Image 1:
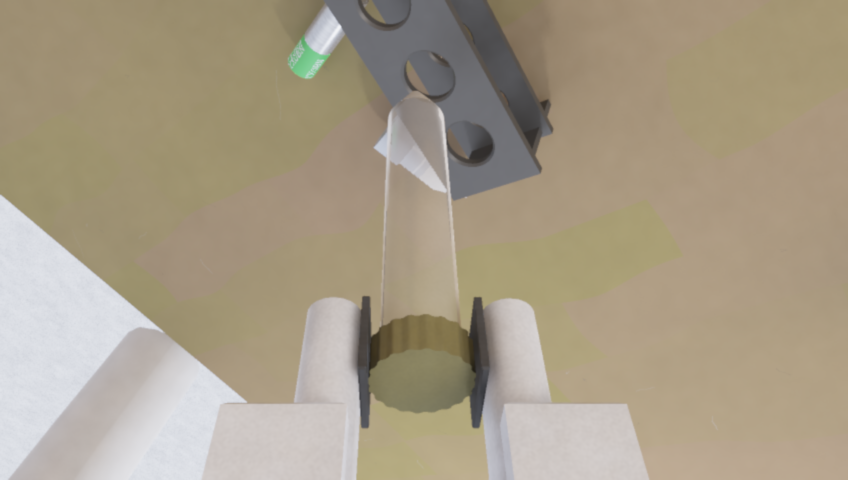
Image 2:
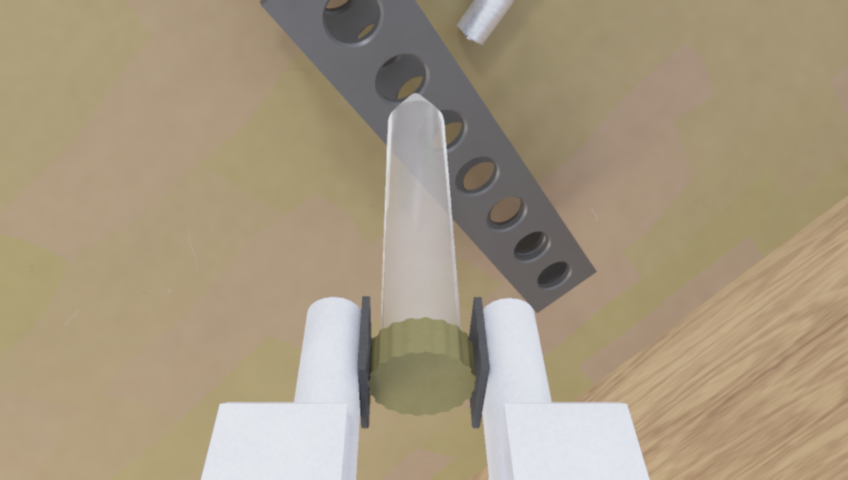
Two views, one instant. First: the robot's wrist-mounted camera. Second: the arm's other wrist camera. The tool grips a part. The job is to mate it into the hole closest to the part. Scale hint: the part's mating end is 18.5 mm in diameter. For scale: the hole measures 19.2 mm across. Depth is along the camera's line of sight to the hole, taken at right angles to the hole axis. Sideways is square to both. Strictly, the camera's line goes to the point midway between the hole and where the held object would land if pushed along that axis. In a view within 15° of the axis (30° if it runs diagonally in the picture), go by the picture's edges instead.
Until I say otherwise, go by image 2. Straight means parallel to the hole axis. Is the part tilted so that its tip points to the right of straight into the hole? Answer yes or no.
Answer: yes

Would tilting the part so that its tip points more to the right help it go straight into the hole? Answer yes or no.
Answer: no

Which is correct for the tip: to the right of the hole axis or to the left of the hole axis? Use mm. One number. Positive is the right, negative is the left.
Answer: 0

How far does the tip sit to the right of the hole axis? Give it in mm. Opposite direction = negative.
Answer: 0
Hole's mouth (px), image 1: (427,77)
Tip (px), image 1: (415,96)
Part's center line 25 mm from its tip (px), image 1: (416,136)
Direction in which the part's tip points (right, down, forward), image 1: [-0.02, -0.67, 0.74]
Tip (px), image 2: (415,99)
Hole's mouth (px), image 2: (402,80)
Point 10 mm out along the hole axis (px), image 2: (411,93)
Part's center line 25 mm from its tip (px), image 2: (416,139)
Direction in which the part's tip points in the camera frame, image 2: [-0.02, -0.67, 0.74]
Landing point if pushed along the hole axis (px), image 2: (402,80)
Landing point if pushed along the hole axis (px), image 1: (427,77)

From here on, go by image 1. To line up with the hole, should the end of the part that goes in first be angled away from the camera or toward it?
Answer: toward

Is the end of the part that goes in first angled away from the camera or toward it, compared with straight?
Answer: away
